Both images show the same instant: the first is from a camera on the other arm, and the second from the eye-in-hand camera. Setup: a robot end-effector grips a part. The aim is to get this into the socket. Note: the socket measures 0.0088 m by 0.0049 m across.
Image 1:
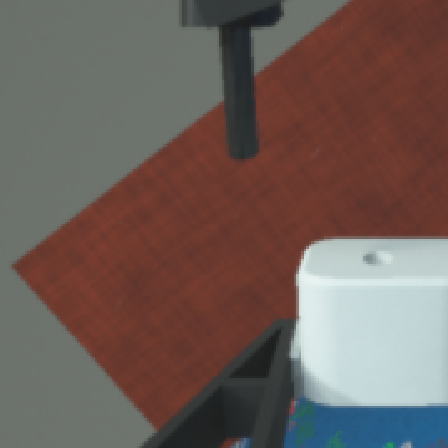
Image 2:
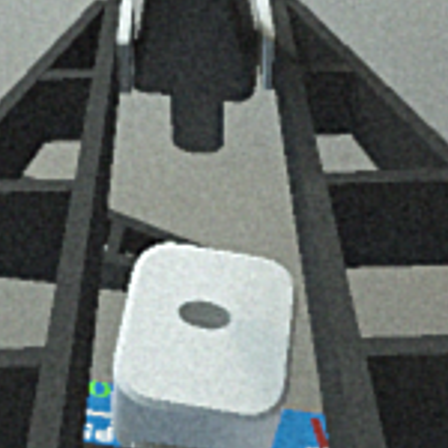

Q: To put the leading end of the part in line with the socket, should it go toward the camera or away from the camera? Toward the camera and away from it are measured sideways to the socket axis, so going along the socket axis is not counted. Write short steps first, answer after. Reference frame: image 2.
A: Image 2: tip at (198,143), socket at (204,314)
Image 1: tip at (243,153), socket at (378,258)
Let g be the gap along the axis, d the offset away from image 2's camera, and s the offset to the right in image 2
s ≈ -5.1 mm
In image 2 it looks 26.0 mm out along the axis: 0.48 g + 0.88 d + 0.03 s = 26.0
In image 1 it looks 15.8 mm out along the axis: 0.97 g + 0.26 s = 15.8
Solving: g = 17.7 mm, d = 20.1 mm
So: Toward

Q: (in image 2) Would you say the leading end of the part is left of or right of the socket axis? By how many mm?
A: 5.1 mm left

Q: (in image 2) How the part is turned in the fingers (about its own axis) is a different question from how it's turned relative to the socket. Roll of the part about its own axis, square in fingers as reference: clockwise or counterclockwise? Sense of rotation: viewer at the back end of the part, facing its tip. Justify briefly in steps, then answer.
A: Across its tip, its midline runs from (173,140) to (222,145)
Square in the fingers, that would run from (173,143) to (222,142)
So it's rolled about 9° clockwise
So: Clockwise
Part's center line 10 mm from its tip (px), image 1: (238,85)
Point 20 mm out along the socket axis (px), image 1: (376,133)
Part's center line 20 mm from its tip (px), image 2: (196,60)
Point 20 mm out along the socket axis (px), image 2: (216,248)
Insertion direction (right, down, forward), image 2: [-0.09, 0.67, 0.73]
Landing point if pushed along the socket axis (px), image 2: (189,204)
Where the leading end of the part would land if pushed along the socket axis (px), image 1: (250,268)
